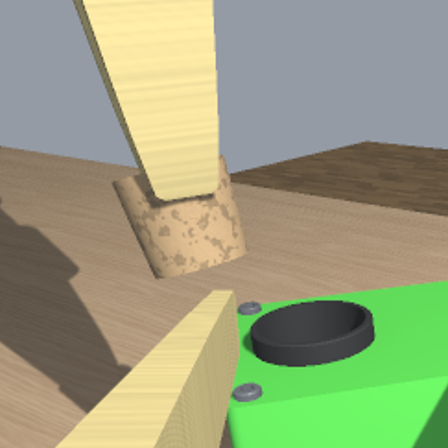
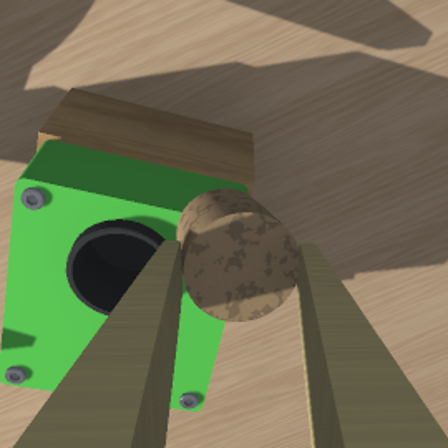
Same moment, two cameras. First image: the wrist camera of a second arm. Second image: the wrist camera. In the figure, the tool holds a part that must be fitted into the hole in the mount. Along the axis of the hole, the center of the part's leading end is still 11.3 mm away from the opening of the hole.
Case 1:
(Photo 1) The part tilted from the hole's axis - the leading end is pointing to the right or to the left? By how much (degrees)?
right, 9°
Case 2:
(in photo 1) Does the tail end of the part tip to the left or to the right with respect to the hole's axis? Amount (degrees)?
left, 9°
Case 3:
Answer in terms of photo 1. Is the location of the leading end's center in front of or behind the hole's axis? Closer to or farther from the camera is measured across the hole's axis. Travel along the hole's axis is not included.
behind
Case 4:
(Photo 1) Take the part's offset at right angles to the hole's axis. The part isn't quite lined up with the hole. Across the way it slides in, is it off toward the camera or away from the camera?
away
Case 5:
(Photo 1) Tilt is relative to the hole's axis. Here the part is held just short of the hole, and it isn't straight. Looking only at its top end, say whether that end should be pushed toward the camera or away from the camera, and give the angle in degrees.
Toward the camera, 11°
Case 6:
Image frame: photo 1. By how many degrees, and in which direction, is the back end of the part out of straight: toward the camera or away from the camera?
11°, away from the camera
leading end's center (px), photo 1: (202, 264)
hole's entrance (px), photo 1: (311, 321)
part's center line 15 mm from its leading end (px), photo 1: (184, 213)
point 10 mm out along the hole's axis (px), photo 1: (306, 286)
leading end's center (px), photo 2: (223, 232)
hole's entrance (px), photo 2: (121, 275)
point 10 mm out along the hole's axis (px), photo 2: (116, 292)
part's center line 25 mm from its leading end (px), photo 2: (241, 265)
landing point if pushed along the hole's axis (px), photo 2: (223, 215)
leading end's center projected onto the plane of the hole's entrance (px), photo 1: (209, 301)
